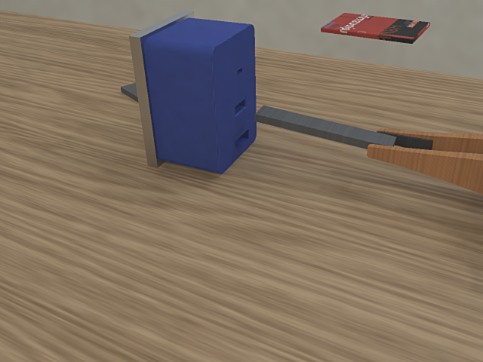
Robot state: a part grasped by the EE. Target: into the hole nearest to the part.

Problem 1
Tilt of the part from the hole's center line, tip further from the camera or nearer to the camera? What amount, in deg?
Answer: Nearer, 5°
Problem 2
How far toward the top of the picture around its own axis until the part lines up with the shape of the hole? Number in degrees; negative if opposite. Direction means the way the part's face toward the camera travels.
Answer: 0
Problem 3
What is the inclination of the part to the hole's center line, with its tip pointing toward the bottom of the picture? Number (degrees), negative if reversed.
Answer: -4
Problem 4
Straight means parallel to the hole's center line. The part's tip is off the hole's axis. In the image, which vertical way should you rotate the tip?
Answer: Down
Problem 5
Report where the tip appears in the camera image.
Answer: x=259, y=113
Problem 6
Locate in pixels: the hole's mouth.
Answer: x=240, y=107
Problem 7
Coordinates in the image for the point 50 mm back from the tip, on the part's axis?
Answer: x=340, y=132
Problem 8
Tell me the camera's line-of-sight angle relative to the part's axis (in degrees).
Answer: 72°
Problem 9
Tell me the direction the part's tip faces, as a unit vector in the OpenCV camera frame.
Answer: [-0.91, -0.26, 0.31]
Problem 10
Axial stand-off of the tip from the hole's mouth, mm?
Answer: 12.3 mm
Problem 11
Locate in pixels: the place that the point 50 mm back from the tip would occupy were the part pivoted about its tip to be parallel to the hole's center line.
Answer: x=340, y=127
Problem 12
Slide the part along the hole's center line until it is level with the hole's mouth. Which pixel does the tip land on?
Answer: x=240, y=109
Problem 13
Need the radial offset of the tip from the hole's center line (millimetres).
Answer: 1.6 mm
